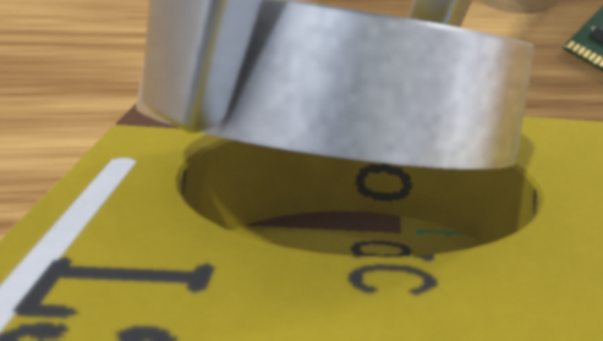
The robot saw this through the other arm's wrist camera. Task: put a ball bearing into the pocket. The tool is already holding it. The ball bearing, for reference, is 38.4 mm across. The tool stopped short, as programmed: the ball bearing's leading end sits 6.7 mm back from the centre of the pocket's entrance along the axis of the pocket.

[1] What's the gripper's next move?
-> Tilt the ball bearing's tail end 5° left and 12° to the near side, pivoting on its leading end. Move the ball bearing 0.38 cm right and 0.49 cm to the far side. Then guide it straight in.
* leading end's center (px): [332, 131]
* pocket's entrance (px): [364, 177]
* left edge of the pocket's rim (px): [184, 167]
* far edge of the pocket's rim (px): [365, 125]
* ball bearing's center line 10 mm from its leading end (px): [348, 35]
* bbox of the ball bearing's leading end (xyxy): [137, 100, 515, 168]
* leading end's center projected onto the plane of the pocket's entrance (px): [328, 192]
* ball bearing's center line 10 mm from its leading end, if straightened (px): [339, 36]
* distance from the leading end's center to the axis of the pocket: 0.62 cm
